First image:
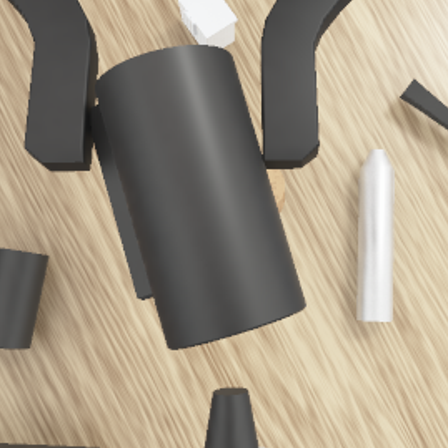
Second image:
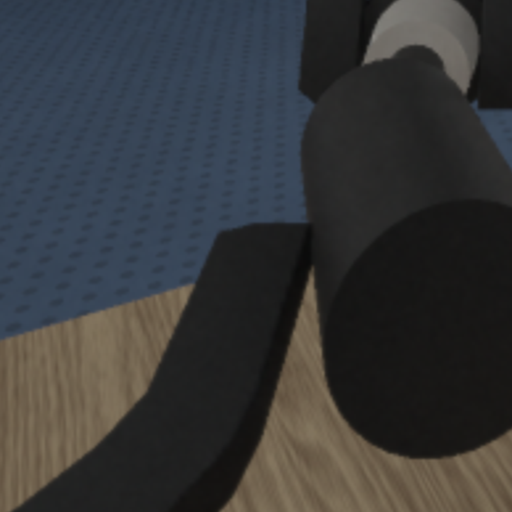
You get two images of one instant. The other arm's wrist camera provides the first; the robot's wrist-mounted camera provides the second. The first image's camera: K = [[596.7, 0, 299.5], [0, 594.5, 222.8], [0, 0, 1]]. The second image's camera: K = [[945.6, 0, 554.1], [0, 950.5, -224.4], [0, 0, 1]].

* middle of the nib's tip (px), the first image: (230, 391)
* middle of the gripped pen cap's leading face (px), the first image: (238, 327)
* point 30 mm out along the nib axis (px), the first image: (227, 165)
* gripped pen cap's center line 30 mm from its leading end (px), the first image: (178, 120)
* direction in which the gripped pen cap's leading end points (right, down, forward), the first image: [0.28, 0.96, -0.06]
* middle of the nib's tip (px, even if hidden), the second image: (407, 97)
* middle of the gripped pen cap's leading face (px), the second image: (389, 143)
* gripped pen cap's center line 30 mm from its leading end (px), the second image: (438, 283)
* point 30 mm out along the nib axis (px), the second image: (369, 205)
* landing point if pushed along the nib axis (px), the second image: (398, 119)
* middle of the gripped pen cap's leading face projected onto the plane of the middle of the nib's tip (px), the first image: (239, 386)
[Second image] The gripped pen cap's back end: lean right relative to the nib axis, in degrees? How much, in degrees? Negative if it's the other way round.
14.9
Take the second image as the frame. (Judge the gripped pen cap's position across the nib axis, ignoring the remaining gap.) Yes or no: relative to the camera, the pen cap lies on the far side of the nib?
Yes
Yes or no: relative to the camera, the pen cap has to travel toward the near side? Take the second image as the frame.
Yes
